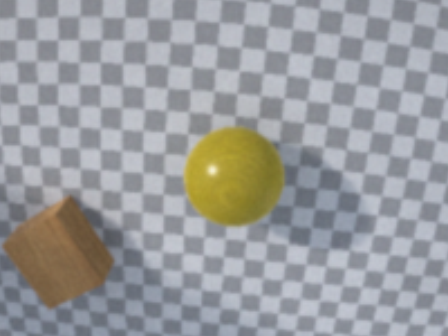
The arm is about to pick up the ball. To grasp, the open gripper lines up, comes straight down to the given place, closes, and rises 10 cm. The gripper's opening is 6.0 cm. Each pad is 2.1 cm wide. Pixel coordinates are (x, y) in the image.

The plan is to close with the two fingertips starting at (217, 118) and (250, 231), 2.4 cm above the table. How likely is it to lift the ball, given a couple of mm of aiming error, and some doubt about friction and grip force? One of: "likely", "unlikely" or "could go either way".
likely
